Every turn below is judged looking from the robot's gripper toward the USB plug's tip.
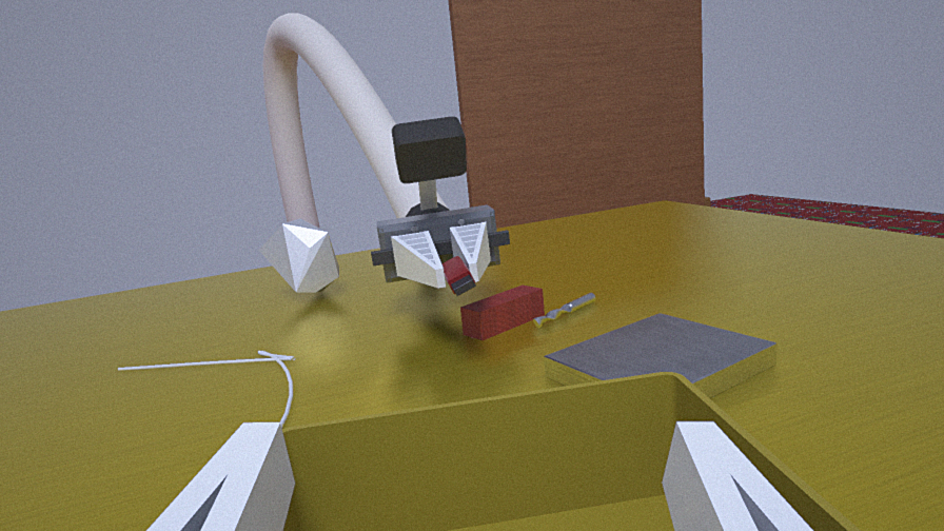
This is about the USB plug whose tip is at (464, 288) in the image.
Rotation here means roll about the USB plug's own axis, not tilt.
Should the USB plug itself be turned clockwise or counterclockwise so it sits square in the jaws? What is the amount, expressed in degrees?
20° counterclockwise
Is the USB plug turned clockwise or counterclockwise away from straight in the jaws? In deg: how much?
20° clockwise
